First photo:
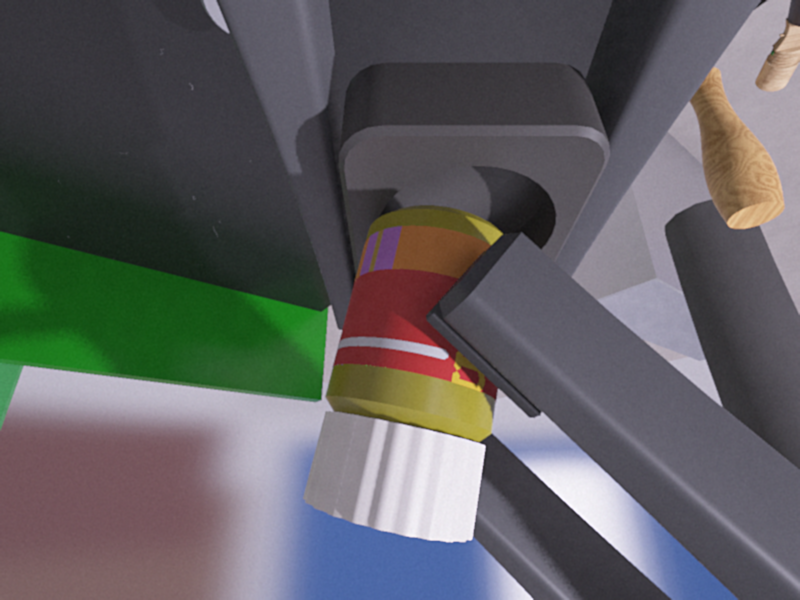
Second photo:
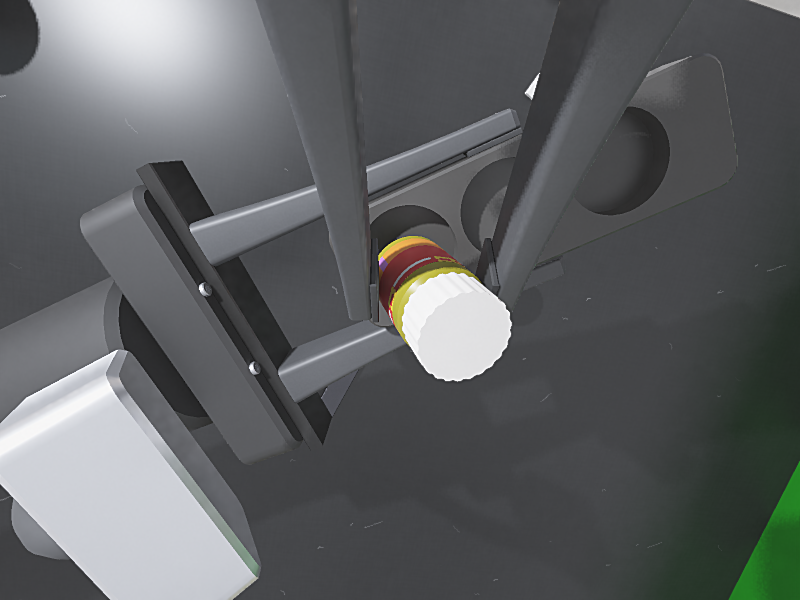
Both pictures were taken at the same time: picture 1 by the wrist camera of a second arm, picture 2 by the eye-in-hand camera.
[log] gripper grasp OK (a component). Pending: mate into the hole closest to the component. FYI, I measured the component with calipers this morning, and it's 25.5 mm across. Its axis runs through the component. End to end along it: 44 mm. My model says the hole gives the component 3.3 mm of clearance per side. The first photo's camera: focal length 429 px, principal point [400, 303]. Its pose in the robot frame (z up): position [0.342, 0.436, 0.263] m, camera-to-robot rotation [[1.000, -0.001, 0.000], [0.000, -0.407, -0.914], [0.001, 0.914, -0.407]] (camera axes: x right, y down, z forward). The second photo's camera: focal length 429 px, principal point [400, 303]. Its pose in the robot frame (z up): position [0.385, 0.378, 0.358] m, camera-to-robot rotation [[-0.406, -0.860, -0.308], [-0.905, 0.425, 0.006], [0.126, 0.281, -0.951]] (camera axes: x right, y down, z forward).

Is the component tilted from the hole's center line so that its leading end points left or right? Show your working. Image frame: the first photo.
Leading end at [442, 239]
30 mm back along its center line: [407, 413]
If it were straight, that would be at [452, 410]
The difference has a component of 48.4 px left
At about 6.85 px/mm, that's 48.4 / 6.85 = 7.1 mm
Its back end leans asin(7.1 / 30) = 14° that way, so its leading end points right
=> Right
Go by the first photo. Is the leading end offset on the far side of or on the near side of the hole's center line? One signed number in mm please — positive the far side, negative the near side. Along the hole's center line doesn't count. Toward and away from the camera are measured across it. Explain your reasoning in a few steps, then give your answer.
The first photo: leading end at [442, 239], hole at [464, 234]
The second photo: leading end at [408, 272], hole at [409, 254]
Let g be the gap along the axis, d the offset away from the first photo's camera, and s the offset to the right in the first photo
s ≈ -4.0 mm
In the first photo it looks 0.5 mm out along the axis: 0.78 g + 0.63 d + 0.02 s = 0.5
In the second photo it looks -1.5 mm across the axis (right is positive): 0.93 d - 0.36 s = -1.5
Solving: g = 3.3 mm, d = -3.2 mm
=> -3.2
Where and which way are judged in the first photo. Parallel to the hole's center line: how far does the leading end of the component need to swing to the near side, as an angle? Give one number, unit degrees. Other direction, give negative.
-10
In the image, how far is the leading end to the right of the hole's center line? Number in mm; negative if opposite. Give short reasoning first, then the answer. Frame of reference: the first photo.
Leading end at [442, 239], hole at [464, 234]
Gap along the axis ≈ 3.2 mm
Pushed straight in, it lands at [441, 225]
Its miss has a component of 22.2 px left
Scale that way ≈ 5.6 px/mm
Offset = 22.2 / 5.6 = 4.0 mm
=> -4.0
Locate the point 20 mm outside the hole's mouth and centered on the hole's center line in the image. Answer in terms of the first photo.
[473, 332]
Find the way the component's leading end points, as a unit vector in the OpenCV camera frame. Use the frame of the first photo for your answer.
[0.21, -0.93, 0.31]
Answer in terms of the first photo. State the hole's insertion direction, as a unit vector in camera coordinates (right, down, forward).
[0.00, -0.86, 0.50]
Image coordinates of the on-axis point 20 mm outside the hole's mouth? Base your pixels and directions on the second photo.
[412, 270]
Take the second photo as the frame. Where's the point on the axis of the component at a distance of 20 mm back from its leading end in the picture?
[429, 296]
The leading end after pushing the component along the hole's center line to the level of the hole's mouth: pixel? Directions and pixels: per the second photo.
[407, 269]
